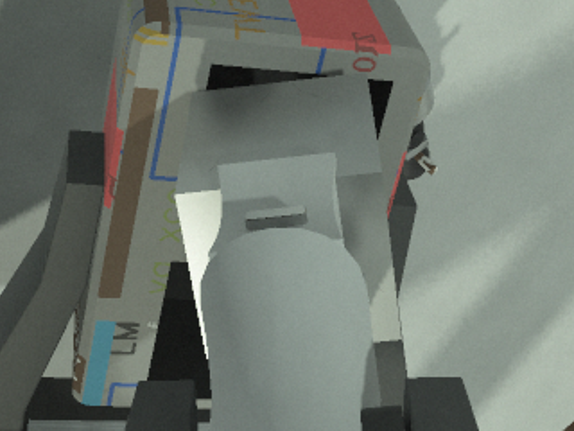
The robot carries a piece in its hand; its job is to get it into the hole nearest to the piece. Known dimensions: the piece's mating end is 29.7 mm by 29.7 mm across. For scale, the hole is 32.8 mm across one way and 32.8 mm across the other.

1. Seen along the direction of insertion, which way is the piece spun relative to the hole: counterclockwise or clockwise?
It's spun counterclockwise.
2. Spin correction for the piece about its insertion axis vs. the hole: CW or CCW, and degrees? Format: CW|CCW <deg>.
CW 19.0
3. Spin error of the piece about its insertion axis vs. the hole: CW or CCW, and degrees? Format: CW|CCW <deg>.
CCW 19.0
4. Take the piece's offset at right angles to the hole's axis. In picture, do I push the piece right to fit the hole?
No
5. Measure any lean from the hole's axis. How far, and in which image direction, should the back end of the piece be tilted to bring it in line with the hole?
8.7° to the right
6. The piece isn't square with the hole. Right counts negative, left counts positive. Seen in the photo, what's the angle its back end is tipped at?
8.7°
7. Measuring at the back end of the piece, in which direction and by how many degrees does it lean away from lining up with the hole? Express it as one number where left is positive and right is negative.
+8.7°
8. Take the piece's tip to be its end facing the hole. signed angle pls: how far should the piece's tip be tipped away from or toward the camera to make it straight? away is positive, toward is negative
-4.5°
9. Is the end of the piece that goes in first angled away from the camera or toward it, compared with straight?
away
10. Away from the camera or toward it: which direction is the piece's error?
Toward the camera.
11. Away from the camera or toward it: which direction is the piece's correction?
Away from the camera.
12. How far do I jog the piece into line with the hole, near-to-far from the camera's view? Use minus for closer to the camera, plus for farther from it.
+2.0 mm
